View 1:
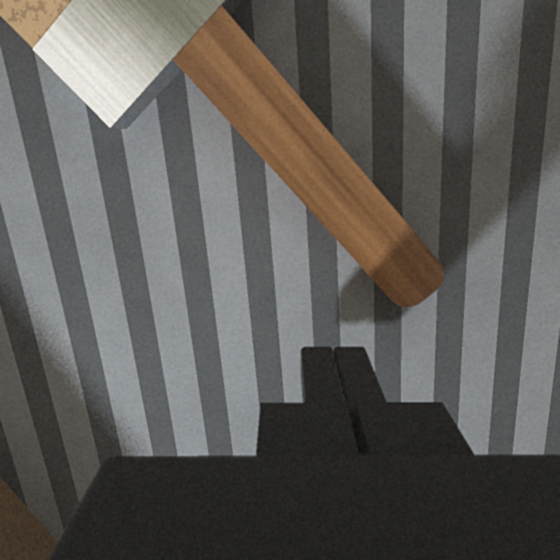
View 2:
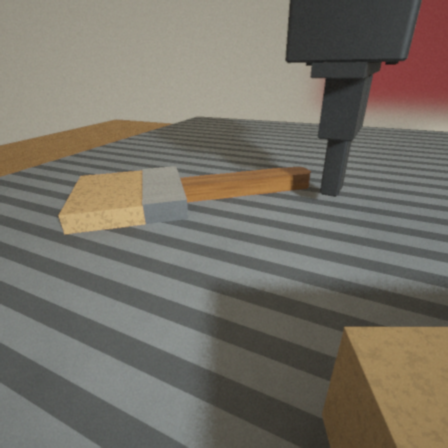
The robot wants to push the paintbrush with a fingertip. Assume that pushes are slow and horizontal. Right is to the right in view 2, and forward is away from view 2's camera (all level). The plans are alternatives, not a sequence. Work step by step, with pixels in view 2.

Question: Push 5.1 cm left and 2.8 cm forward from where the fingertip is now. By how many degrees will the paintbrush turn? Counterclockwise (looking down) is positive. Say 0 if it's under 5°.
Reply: Center of mass: (169, 190)
Path: (331, 191) to (250, 177)
Looking along the push, its line passes 4.3 cm right of the center of mass.
Pushing on the right turns it counterclockwise.
Answer: 13

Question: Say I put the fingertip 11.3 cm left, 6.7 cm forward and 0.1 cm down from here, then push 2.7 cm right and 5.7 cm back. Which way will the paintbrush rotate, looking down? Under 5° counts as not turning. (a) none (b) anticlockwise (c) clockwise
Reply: Center of mass: (169, 190)
Path: (174, 164) to (201, 188)
Looking along the push, its line passes 2.0 cm left of the center of mass.
Pushing on the left turns it clockwise.
Answer: c

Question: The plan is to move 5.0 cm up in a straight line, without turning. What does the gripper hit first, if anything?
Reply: Path of the gripper's tip: (331, 191) to (345, 111)
Height above the table: 0.9 cm to 5.8 cm
Nothing is in the way.
Answer: Nothing

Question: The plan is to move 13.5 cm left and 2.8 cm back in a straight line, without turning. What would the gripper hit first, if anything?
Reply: Path of the gripper's tip: (331, 191) to (113, 213)
Height above the table: 0.9 cm to 0.9 cm
After 8.8 cm, a finger hits the paintbrush at (187, 203).
Answer: The paintbrush

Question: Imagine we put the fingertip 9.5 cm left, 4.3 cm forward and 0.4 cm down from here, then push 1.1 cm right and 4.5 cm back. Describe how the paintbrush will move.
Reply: Center of mass: (169, 190)
Path: (194, 177) to (204, 200)
Looking along the push, its line passes 2.1 cm left of the center of mass.
Pushing on the left turns it clockwise.
Answer: It slides, and turns clockwise by about 30° (seen from above).

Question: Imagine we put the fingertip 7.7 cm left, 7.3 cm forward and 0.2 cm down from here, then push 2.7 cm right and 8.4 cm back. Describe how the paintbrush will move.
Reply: Center of mass: (169, 190)
Path: (217, 163) to (257, 202)
Looking along the push, its line passes 5.0 cm left of the center of mass.
Pushing on the left turns it clockwise.
Answer: It slides, and turns clockwise by about 35° (seen from above).

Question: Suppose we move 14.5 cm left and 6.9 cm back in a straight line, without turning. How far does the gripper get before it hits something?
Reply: Path of the gripper's tip: (331, 191) to (63, 253)
Height above the table: 0.9 cm to 0.9 cm
Nothing is in the way.
Answer: All the way

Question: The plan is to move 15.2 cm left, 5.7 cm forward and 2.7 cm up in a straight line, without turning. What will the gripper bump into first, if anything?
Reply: Path of the gripper's tip: (331, 191) to (121, 133)
Height above the table: 0.9 cm to 3.6 cm
Nothing is in the way.
Answer: Nothing
